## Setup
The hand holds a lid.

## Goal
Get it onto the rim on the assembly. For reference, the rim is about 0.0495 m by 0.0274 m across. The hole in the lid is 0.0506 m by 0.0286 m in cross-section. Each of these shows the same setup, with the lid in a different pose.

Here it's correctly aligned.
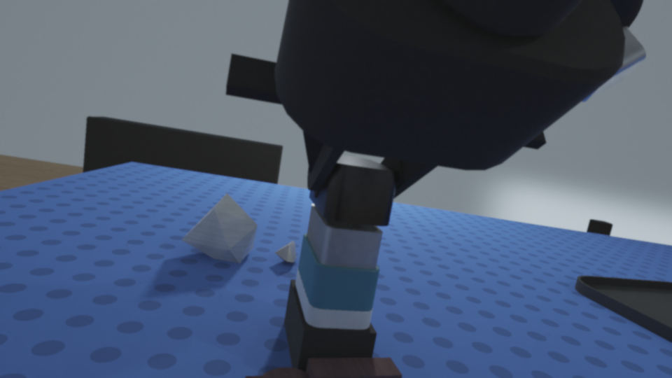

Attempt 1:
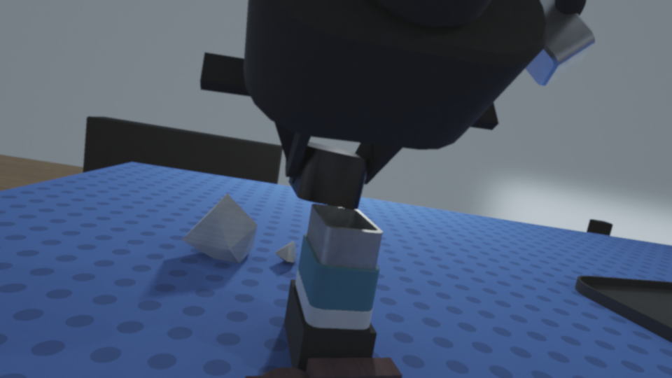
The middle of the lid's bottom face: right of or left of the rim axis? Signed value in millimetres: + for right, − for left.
-14.2
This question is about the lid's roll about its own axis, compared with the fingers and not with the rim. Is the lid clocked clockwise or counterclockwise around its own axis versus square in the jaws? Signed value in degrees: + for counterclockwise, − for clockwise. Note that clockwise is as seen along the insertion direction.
0.0
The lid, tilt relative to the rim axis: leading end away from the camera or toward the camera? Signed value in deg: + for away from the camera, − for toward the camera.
-0.7

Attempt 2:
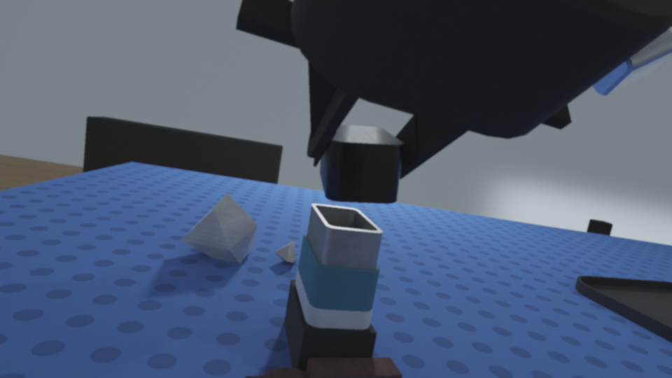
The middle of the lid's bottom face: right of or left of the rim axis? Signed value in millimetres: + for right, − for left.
2.4
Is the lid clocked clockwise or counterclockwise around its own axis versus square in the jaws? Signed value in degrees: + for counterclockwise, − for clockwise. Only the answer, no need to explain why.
-5.2
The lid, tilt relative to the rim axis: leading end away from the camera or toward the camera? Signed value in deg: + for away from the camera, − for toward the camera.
7.7
